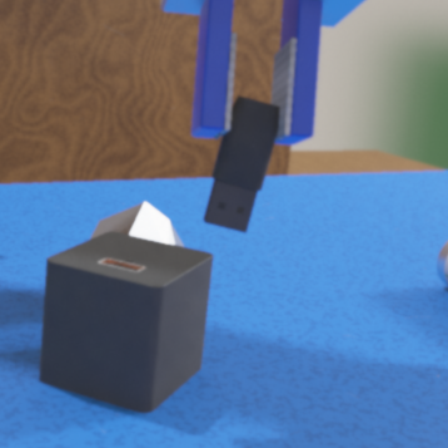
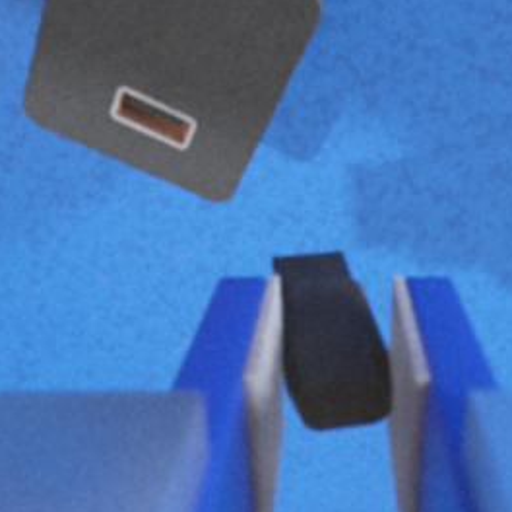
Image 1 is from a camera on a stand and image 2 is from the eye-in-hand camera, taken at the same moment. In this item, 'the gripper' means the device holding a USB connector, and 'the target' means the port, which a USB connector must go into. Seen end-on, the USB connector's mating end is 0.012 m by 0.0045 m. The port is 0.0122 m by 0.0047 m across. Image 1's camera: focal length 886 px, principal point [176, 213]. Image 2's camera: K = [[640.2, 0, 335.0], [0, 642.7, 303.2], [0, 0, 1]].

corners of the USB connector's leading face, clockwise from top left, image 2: [270, 255], [342, 249], [342, 272], [272, 279]
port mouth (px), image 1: [121, 265]
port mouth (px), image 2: [153, 118]
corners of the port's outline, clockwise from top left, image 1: [99, 262], [107, 258], [143, 267], [136, 271]
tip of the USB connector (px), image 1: [224, 226]
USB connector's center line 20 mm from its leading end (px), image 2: [326, 333]
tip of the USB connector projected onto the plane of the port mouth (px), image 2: [310, 206]

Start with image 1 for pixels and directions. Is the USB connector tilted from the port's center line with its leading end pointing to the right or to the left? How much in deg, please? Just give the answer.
9° left

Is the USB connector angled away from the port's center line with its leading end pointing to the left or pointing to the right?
left
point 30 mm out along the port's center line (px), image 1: [130, 165]
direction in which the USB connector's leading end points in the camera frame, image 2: [-0.17, -0.54, 0.82]

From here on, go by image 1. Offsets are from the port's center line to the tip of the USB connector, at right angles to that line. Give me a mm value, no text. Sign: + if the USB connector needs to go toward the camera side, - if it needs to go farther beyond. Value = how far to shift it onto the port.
-15.1

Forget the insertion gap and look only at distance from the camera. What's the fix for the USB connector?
Move it away from the camera.

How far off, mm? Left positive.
-28.0 mm

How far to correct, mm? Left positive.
28.0 mm
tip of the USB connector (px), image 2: [307, 264]

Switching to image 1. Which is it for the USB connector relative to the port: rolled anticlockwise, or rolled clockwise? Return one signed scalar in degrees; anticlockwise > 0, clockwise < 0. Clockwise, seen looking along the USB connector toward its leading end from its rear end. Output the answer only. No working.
28
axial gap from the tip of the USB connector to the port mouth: 18.6 mm

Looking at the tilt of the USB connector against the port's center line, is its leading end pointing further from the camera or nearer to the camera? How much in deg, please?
7° nearer

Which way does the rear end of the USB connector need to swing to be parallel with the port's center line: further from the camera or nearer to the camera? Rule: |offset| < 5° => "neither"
nearer
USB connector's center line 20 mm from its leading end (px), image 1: [243, 156]
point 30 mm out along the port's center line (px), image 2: [105, 209]
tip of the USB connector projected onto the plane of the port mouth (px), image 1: [217, 291]

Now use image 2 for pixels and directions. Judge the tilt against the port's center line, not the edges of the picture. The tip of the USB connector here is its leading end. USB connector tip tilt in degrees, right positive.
-7
